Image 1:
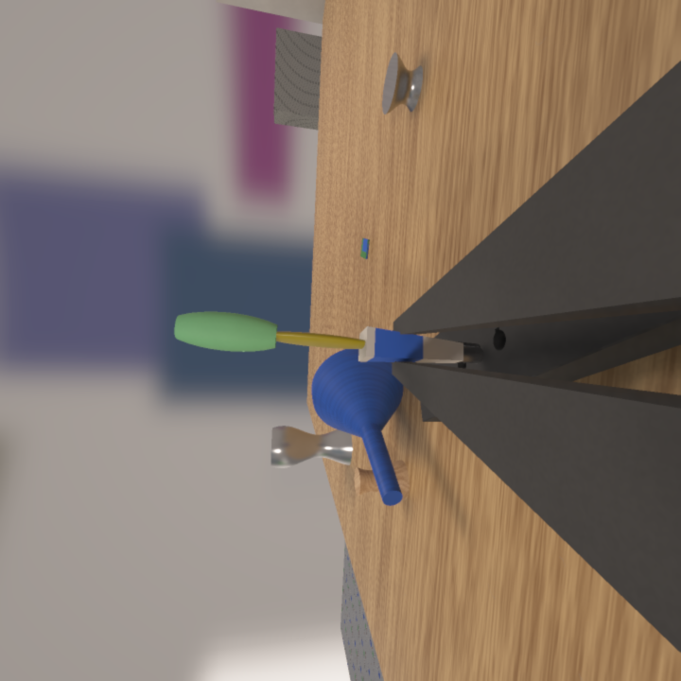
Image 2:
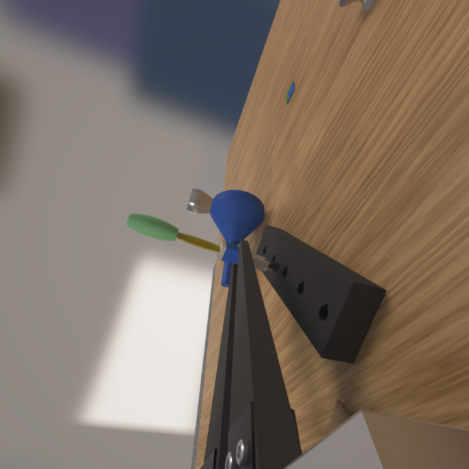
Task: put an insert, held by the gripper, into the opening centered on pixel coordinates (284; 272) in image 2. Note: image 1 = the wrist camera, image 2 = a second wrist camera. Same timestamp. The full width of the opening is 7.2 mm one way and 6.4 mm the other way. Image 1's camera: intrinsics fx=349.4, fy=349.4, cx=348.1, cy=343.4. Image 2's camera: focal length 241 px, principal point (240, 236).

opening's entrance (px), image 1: (499, 340)
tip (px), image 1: (479, 355)
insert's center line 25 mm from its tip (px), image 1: (407, 348)
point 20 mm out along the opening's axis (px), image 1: (438, 337)
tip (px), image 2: (277, 268)
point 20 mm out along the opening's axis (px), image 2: (254, 263)
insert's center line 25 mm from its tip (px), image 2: (241, 256)
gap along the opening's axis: 1.3 mm
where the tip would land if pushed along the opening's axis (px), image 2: (278, 268)
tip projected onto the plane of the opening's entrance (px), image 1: (483, 355)
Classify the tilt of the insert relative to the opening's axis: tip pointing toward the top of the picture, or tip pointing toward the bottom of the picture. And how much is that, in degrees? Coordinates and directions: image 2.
3.0° down
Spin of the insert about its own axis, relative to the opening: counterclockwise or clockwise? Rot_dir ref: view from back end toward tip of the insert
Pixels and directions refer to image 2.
clockwise
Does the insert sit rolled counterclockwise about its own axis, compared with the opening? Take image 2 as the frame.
no
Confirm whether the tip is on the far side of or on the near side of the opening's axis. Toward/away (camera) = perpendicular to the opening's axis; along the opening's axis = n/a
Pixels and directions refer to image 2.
far side
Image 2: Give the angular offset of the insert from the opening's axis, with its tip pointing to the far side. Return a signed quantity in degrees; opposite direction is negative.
1.4
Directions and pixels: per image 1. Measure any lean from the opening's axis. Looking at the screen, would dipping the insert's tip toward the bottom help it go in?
No
